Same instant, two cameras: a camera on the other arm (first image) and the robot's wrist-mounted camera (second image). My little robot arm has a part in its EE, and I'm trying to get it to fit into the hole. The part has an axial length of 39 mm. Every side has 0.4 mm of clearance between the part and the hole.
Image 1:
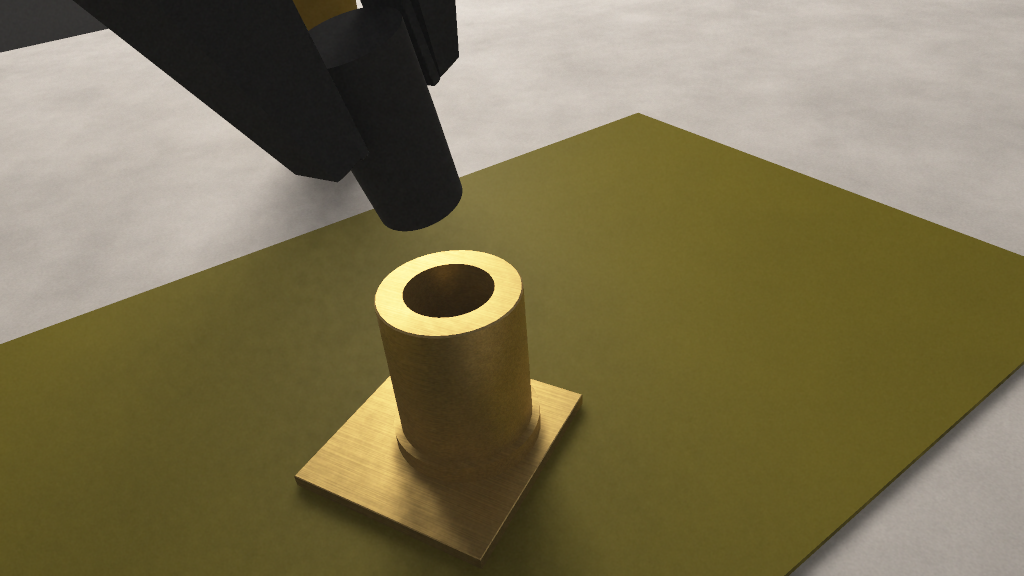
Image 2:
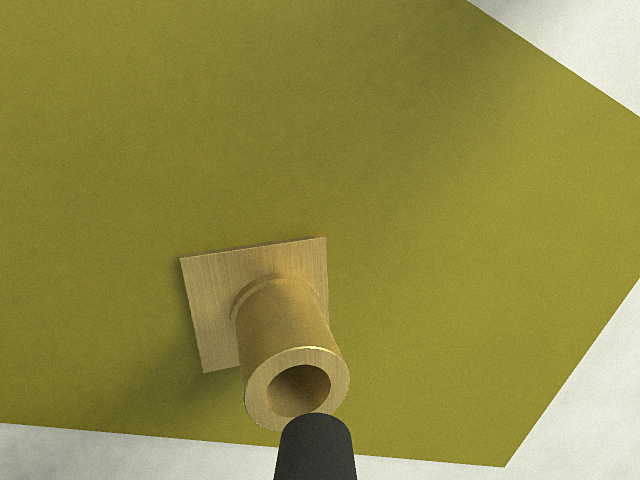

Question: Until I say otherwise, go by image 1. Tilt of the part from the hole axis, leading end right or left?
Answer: right

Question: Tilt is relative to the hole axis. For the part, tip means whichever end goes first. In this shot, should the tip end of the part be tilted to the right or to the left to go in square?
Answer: It should be tilted to the left.

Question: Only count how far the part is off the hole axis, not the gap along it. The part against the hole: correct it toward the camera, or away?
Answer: toward the camera

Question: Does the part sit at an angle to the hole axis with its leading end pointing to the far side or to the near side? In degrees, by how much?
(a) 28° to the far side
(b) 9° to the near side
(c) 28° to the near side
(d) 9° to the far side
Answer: d

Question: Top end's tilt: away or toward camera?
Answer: toward
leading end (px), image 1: (420, 201)
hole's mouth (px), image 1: (448, 289)
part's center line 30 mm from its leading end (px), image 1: (364, 81)
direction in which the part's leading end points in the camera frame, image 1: [0.26, 0.67, 0.69]
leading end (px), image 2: (316, 441)
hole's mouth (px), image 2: (298, 391)
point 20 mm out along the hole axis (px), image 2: (313, 444)
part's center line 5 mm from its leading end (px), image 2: (315, 456)
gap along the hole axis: 22 mm
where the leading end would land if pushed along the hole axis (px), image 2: (298, 381)
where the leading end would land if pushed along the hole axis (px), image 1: (434, 284)
